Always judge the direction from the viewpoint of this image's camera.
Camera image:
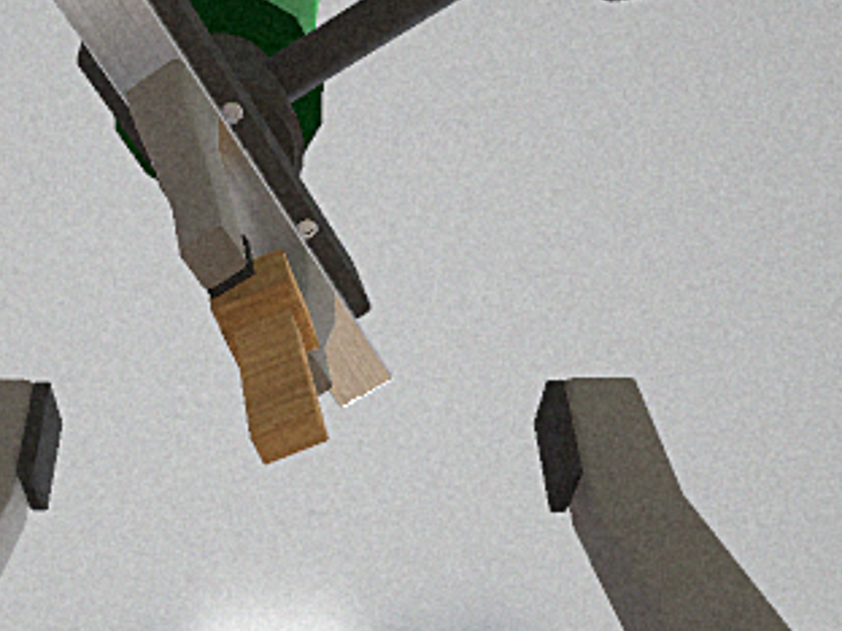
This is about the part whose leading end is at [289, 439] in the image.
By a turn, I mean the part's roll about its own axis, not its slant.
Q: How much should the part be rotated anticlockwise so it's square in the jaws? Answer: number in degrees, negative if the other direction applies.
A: 10

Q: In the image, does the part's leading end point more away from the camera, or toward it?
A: toward

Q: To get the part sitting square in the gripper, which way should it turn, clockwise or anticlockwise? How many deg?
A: 10 deg anticlockwise
